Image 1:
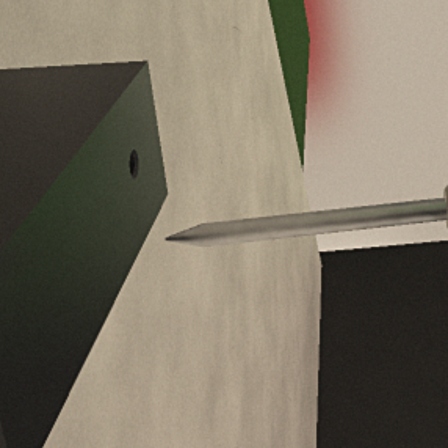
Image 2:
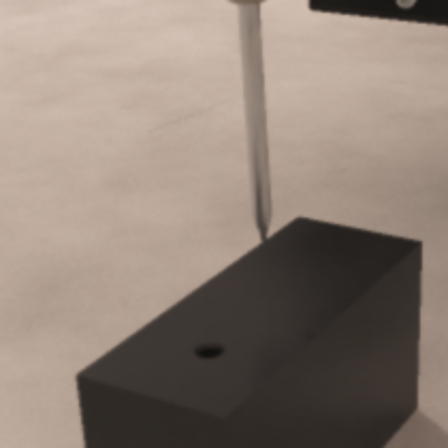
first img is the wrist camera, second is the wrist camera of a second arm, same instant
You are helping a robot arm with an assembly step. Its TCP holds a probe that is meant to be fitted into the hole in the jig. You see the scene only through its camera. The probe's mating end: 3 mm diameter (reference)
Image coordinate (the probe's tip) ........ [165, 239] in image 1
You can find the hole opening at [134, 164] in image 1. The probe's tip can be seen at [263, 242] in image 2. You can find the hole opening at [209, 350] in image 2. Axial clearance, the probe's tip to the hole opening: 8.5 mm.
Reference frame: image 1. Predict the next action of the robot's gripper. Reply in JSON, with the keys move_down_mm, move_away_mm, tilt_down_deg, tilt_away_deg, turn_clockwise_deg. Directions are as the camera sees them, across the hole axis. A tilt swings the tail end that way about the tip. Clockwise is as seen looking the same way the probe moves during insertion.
{"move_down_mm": -10.4, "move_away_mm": 15.5, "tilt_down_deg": 1, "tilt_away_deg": -2, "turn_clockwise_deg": 0}
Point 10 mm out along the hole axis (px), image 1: [205, 158]
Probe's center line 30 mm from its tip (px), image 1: [401, 213]
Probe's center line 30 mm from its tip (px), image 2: [251, 43]
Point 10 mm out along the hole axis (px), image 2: [205, 285]
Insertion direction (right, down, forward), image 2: [0.00, 0.88, 0.47]
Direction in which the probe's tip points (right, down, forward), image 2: [0.02, 0.86, 0.50]
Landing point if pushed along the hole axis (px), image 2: [265, 294]
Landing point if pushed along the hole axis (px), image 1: [95, 245]
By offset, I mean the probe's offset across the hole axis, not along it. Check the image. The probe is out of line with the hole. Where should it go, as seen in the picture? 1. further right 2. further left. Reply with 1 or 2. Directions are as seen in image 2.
2
